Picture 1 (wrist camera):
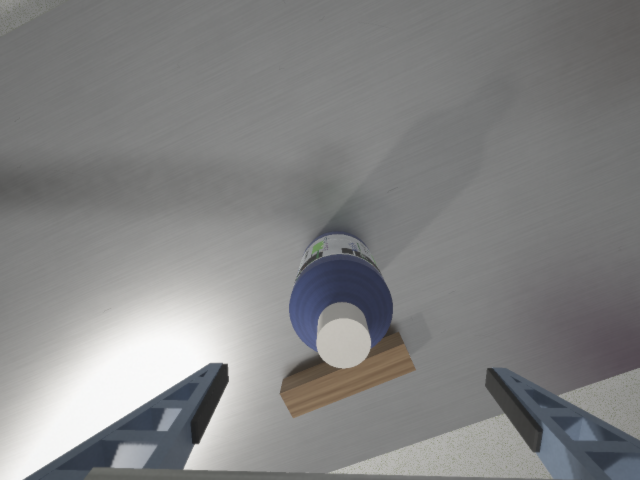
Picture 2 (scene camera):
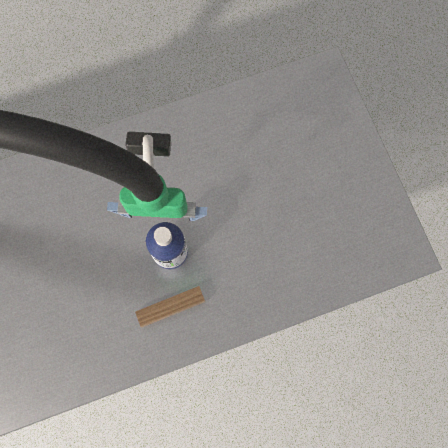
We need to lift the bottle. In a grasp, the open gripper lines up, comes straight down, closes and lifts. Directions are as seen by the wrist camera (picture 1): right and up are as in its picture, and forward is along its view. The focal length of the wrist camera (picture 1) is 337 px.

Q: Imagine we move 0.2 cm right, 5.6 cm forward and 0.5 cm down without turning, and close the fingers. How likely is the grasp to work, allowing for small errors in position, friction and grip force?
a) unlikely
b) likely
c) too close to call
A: c
